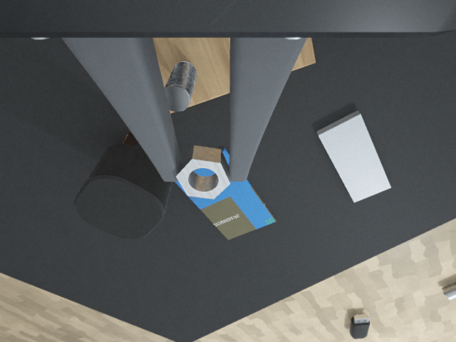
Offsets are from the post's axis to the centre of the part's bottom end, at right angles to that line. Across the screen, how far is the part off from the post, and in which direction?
14.5 mm to the right
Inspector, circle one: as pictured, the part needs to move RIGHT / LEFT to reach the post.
Left
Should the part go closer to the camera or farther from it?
Closer
